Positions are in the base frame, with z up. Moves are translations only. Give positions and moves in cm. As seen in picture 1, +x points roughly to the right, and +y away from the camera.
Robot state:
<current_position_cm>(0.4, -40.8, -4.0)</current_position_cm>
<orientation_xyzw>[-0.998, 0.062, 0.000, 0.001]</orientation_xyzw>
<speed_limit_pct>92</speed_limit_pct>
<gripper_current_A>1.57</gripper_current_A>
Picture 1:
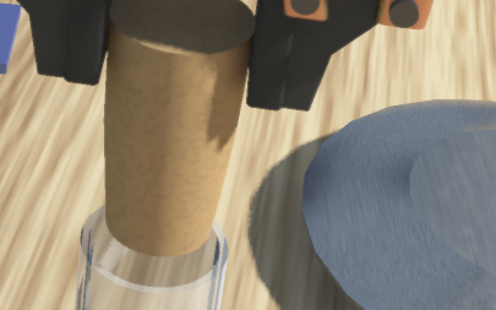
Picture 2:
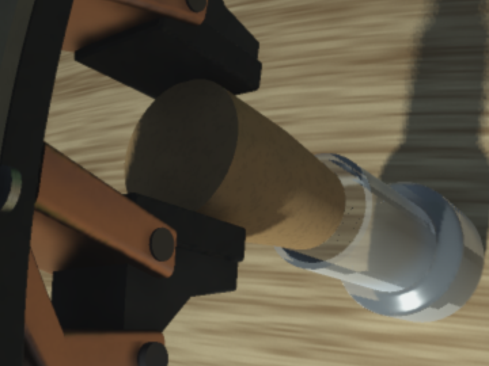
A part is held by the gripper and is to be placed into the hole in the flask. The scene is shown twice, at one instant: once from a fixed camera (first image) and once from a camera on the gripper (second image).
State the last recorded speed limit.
92%

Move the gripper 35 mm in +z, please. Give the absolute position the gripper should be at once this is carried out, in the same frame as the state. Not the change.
(0.4, -40.8, -0.5)
